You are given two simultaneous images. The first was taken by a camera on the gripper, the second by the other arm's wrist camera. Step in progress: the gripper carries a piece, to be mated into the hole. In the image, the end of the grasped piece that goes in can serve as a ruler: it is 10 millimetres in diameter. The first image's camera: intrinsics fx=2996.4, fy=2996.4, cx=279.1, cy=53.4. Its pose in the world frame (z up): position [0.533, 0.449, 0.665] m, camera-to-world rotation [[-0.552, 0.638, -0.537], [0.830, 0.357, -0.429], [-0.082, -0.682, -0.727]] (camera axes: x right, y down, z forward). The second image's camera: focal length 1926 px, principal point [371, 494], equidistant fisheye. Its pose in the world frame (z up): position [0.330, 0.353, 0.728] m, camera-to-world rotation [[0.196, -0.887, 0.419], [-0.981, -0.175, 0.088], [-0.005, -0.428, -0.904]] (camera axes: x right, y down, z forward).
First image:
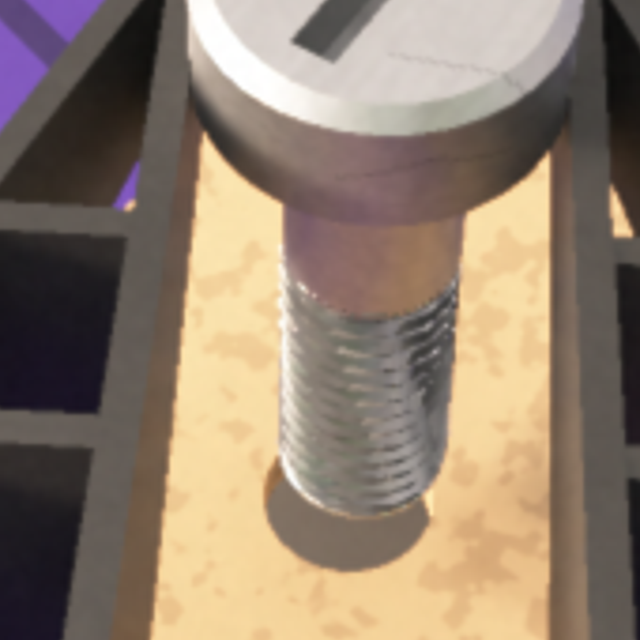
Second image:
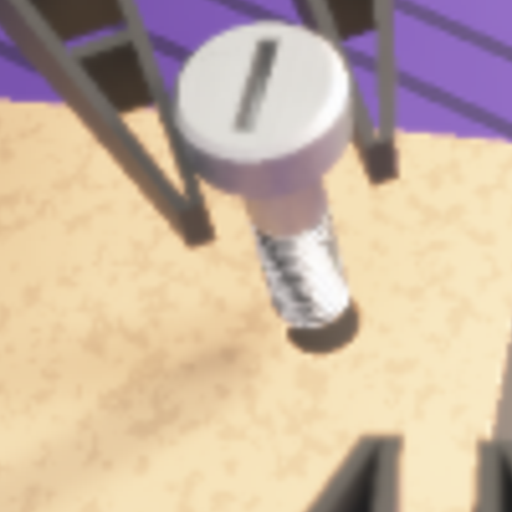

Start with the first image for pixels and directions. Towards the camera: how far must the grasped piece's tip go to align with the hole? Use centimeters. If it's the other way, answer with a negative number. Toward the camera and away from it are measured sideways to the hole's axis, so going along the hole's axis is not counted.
-0.03

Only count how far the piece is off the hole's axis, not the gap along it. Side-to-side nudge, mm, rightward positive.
-0.7 mm

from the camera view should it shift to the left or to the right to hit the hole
to the left
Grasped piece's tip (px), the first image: [362, 449]
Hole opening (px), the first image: [348, 497]
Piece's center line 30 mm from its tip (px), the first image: [377, 131]
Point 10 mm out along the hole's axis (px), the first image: [352, 405]
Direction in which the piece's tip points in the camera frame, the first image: [0.00, 0.64, 0.77]
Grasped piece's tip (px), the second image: [310, 296]
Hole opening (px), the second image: [322, 320]
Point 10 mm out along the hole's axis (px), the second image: [311, 278]
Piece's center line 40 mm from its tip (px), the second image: [260, 99]
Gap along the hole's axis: 0.58 cm
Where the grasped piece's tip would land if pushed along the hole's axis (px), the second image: [316, 320]
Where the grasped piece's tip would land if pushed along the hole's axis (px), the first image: [359, 501]

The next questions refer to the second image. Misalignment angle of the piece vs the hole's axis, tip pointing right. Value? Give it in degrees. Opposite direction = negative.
0
